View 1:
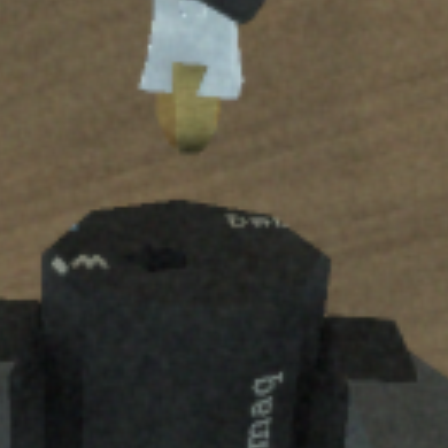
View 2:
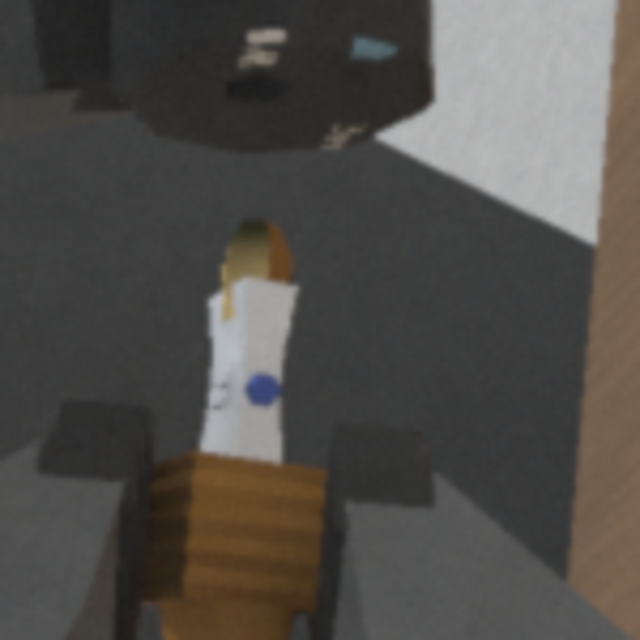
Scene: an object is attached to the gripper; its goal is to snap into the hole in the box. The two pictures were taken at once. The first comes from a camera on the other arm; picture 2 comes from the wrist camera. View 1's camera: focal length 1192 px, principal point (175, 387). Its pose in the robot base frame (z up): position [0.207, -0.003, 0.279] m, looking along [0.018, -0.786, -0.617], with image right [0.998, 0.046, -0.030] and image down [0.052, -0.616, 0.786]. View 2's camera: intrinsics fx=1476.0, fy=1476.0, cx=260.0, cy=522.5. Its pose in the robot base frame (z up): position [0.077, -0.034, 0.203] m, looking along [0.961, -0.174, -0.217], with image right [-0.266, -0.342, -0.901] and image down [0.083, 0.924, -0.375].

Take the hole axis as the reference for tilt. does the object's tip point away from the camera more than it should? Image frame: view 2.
yes
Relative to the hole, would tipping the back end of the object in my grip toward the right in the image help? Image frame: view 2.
Yes
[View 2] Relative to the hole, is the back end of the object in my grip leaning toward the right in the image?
No
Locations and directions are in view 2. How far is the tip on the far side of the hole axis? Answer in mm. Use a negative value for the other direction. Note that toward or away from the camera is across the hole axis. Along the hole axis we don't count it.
2.6
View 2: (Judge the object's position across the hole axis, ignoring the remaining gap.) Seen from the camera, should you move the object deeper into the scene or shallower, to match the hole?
Shallower
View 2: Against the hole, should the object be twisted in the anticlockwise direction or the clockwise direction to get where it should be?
anticlockwise
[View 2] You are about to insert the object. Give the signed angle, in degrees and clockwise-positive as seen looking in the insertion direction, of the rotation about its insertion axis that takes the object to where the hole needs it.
-11°
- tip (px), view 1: (188, 145)
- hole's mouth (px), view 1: (158, 258)
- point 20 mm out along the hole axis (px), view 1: (168, 72)
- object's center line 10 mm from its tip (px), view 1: (193, 51)
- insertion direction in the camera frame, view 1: [-0.05, 0.87, 0.50]
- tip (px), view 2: (258, 226)
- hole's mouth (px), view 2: (255, 89)
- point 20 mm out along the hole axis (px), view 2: (259, 299)
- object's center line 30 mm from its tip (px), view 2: (231, 539)
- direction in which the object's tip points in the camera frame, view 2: [0.08, -0.99, 0.12]
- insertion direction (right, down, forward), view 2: [-0.02, -1.00, 0.08]
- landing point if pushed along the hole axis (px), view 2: (256, 99)
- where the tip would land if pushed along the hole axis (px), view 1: (181, 256)
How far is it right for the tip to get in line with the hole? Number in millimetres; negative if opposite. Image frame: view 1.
-2.5
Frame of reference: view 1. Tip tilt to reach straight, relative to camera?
6° toward the camera.
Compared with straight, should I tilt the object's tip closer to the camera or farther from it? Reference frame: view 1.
Closer to the camera.
